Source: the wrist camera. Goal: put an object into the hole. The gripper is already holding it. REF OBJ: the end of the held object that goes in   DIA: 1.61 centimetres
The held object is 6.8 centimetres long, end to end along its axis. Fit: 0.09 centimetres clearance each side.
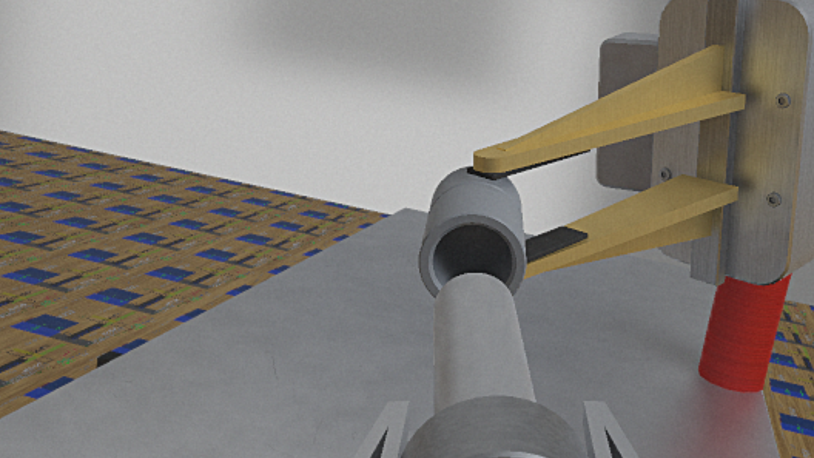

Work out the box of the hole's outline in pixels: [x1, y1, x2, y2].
[432, 226, 512, 300]
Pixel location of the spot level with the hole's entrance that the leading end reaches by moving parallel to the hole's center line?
[476, 264]
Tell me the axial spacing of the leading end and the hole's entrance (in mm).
22
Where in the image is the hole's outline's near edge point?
[474, 226]
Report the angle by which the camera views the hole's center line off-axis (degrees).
23
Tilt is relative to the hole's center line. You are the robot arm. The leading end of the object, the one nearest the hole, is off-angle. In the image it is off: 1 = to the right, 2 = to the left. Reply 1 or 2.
2
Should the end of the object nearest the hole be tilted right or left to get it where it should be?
right
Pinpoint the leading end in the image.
[473, 306]
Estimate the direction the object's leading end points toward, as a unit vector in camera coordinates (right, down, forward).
[-0.07, -0.27, 0.96]
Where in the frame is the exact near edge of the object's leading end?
[475, 277]
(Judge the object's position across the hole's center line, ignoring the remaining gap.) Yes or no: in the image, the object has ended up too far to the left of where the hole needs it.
No
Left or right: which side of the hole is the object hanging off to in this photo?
right
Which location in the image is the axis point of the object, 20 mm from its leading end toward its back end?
[479, 355]
